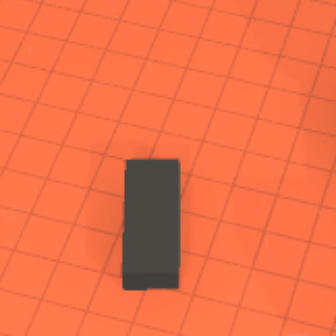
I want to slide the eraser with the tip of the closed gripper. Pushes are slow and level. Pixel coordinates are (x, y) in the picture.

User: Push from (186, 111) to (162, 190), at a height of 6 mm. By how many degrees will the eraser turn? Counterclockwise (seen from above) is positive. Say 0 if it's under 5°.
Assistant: 0
